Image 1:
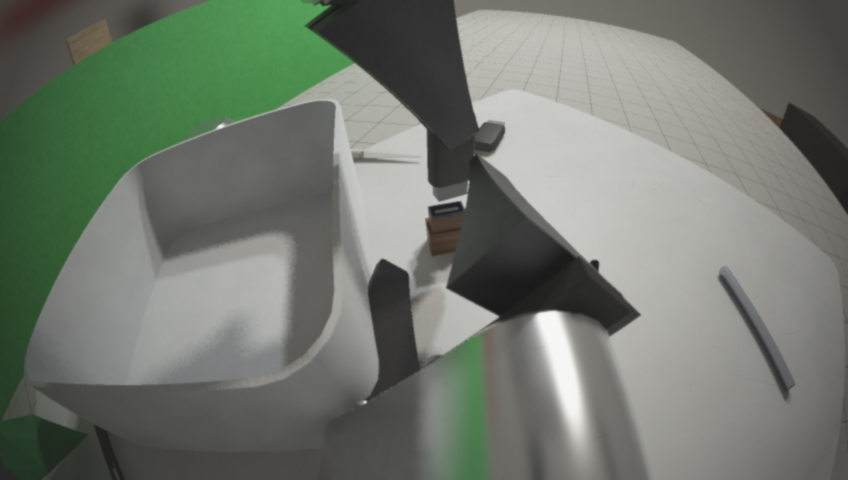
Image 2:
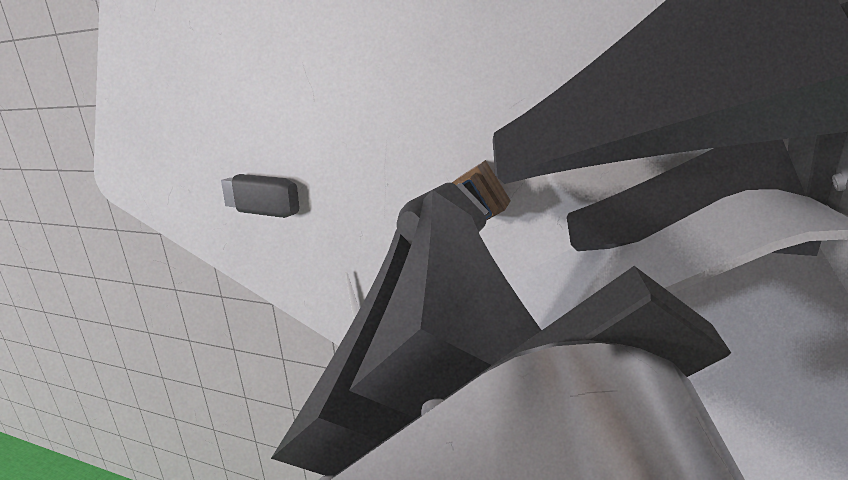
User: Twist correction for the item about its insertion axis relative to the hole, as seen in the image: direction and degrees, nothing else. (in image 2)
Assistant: clockwise 14°
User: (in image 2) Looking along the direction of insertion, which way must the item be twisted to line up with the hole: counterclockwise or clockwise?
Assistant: clockwise
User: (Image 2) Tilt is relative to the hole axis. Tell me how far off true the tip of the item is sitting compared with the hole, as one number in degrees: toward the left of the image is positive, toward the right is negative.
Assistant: -4°
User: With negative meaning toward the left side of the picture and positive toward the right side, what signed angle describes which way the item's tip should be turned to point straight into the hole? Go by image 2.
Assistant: -4°
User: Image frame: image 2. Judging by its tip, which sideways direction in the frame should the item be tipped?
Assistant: Left
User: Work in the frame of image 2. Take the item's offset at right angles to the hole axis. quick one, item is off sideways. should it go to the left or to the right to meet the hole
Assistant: to the left
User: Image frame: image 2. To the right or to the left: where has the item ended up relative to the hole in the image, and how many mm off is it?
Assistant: To the right, 1.3 mm
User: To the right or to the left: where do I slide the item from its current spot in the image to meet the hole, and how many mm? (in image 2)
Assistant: To the left, 1.3 mm
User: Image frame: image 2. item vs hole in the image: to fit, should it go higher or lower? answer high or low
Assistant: low
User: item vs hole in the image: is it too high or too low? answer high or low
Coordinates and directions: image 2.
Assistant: high
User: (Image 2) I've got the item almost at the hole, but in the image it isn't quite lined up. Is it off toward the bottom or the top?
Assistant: top
